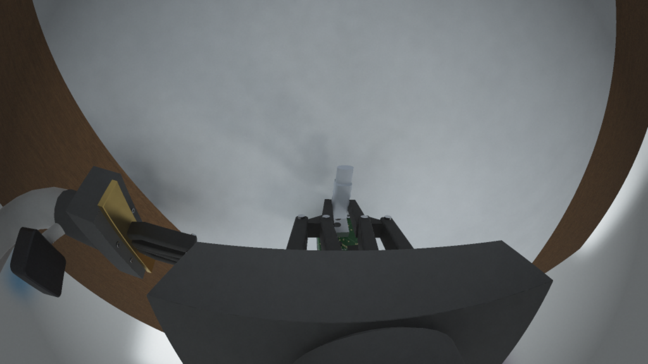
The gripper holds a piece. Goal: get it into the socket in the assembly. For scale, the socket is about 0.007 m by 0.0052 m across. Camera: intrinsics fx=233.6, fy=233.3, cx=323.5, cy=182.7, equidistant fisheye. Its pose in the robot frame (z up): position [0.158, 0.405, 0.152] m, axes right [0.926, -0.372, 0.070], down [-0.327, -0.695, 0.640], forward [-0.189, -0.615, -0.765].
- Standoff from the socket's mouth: 7.1 mm
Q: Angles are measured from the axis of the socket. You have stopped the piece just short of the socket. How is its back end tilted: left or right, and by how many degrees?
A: Right, 2°
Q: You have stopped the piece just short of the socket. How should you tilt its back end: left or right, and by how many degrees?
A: Left, 2°
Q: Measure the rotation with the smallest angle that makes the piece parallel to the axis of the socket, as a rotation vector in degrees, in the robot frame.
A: [3, -2, 2]
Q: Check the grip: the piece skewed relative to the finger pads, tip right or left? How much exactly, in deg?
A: Left, 3°
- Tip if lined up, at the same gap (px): [337, 219]
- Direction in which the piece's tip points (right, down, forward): [-0.07, 0.81, 0.58]
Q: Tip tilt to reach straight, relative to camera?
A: 4° away from the camera.
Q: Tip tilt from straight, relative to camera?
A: 4° toward the camera.
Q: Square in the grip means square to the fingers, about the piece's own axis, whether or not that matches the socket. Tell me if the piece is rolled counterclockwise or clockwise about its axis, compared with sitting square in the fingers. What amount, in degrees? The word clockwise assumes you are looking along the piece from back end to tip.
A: Hard to tell from this view: somewhere between 6° clockwise and 37° counterclockwise. A closer look or another angle would help.
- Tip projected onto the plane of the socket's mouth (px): [337, 224]
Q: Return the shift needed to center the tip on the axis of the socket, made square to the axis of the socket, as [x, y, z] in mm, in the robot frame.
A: [-0.1, 0.0, 0.4]
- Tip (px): [337, 219]
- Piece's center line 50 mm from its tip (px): [345, 168]
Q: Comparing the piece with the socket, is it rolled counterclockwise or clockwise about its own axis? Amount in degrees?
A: Can't tell exactly from this view: probably between 32° clockwise and 11° counterclockwise. A closer look or another angle would help.
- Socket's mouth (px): [337, 224]
